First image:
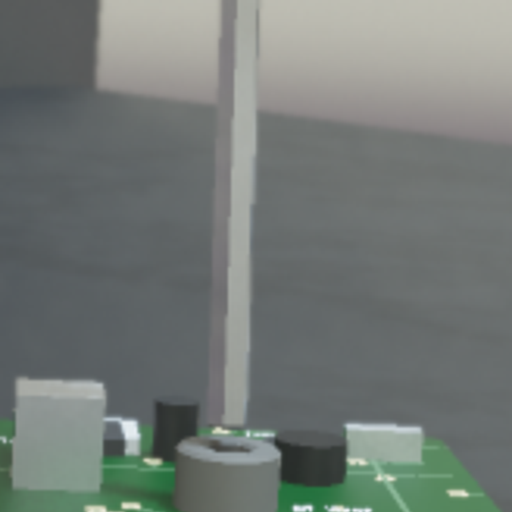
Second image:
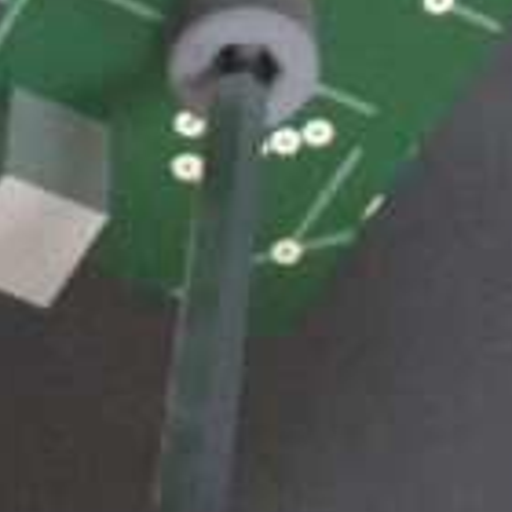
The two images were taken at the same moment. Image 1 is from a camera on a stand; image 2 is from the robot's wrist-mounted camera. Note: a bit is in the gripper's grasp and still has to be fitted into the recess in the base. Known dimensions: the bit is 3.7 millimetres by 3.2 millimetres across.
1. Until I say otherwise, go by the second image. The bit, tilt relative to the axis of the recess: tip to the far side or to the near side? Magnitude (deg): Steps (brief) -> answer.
If it were straight, the bit would be seen about 38° from end-on
It's seen about 36° from end-on
Its back end leans 38 - 36 = 2° to the near side, so its tip points to the far side
=> 2 degrees to the far side

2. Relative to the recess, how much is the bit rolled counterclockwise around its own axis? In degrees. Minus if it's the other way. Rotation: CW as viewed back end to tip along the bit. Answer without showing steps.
15

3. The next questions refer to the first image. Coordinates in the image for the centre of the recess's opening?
(229, 446)

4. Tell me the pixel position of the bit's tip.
(226, 426)

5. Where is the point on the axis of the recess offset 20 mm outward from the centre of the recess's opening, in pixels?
(244, 220)

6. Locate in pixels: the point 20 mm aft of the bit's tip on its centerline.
(234, 198)

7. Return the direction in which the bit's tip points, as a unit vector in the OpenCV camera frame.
[-0.03, 1.00, 0.04]

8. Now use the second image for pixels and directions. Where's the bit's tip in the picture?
(239, 94)

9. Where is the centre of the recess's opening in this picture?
(243, 74)

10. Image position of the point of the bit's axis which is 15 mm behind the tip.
(218, 263)

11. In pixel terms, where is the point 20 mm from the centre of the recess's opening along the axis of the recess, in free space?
(259, 312)

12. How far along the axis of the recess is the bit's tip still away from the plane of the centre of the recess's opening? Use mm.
1.7 mm

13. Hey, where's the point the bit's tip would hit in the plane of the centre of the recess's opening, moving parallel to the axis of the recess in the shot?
(238, 76)

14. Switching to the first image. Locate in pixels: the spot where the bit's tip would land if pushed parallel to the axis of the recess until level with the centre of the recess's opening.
(225, 445)

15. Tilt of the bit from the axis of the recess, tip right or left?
right
